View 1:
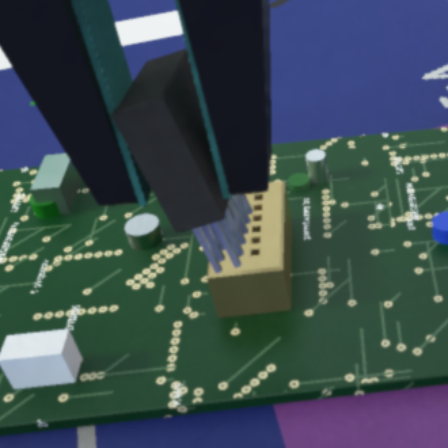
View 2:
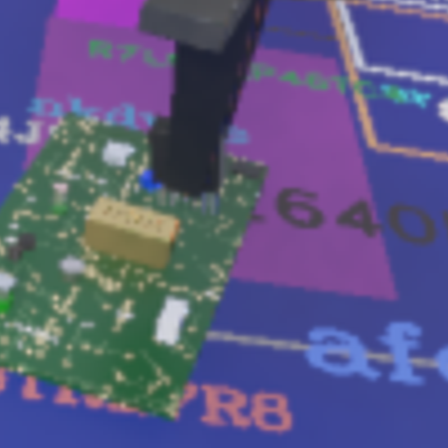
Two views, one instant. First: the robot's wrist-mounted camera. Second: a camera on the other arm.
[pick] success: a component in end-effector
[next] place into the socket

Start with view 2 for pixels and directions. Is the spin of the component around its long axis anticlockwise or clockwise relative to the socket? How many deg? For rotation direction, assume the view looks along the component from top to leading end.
1° clockwise
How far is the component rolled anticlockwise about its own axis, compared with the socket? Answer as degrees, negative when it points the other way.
-1
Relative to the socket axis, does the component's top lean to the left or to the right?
left
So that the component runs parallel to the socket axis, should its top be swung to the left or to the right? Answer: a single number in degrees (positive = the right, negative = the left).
11
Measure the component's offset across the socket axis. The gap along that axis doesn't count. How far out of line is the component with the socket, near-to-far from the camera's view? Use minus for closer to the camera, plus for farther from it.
-1.4 mm
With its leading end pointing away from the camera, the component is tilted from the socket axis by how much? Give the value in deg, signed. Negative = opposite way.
13
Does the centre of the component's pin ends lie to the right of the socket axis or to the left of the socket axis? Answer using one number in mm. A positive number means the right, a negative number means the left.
12.3
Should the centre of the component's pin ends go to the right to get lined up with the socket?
no
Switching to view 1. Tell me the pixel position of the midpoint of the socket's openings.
[248, 224]
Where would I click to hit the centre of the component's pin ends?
[235, 240]
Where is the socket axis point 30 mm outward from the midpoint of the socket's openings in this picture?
[207, 42]
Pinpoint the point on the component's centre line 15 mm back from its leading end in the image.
[185, 142]
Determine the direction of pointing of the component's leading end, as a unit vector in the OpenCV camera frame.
[0.29, 0.82, 0.50]
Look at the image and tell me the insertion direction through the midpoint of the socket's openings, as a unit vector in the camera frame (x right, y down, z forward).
[0.04, 0.78, 0.63]
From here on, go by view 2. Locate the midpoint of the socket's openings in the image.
[133, 218]
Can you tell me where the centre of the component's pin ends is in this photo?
[189, 204]
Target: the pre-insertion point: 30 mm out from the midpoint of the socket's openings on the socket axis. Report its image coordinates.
[154, 108]
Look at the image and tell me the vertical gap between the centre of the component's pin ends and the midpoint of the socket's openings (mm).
7.6
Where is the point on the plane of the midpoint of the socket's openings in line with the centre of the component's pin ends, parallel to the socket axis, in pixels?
[183, 231]
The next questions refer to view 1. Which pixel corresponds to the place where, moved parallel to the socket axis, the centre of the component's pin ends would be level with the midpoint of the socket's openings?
[245, 282]
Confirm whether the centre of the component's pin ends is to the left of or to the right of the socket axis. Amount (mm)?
2.2 mm left
